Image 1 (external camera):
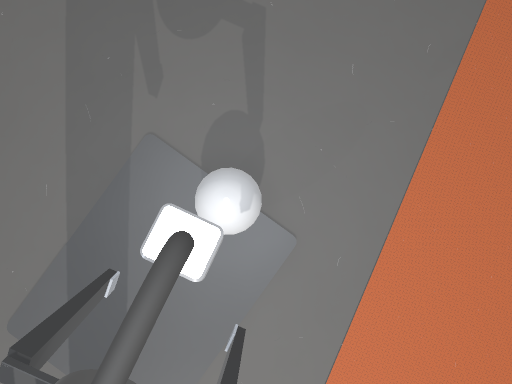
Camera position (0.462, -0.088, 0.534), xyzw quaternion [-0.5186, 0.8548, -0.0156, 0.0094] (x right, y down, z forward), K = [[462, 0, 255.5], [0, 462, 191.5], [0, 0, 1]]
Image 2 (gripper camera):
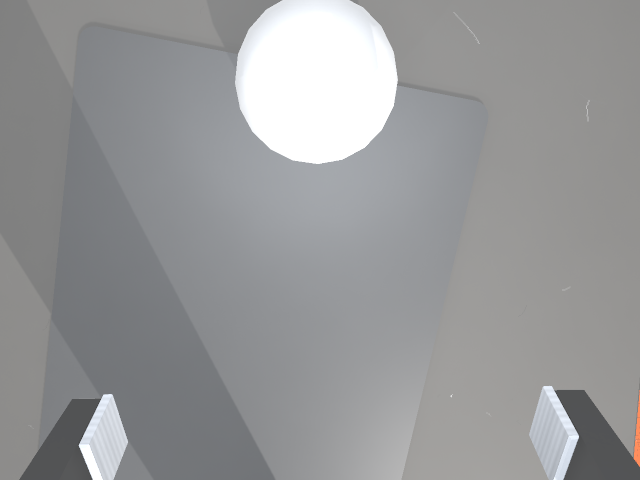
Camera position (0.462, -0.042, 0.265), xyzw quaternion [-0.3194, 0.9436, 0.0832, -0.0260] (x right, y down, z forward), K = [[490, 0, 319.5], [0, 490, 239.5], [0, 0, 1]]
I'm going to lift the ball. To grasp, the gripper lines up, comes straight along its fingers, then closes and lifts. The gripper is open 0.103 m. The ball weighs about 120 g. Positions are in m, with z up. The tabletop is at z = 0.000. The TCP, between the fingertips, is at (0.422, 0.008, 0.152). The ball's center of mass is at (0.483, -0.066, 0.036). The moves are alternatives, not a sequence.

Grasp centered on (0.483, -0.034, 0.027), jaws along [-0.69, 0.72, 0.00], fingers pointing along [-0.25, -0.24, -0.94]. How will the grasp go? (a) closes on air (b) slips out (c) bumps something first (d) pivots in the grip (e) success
c

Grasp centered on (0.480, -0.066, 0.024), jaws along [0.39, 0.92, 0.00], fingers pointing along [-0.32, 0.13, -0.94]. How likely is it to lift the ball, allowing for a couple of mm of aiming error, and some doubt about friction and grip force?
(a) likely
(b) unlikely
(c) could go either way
a

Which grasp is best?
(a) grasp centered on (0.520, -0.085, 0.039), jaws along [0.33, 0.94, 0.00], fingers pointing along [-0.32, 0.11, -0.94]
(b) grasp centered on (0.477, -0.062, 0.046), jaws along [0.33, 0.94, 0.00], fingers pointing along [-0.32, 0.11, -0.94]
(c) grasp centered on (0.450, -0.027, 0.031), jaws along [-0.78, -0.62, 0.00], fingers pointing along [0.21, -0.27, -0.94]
(b)

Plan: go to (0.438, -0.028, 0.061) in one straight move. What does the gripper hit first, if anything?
Nothing

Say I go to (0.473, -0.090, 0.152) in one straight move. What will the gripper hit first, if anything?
Nothing
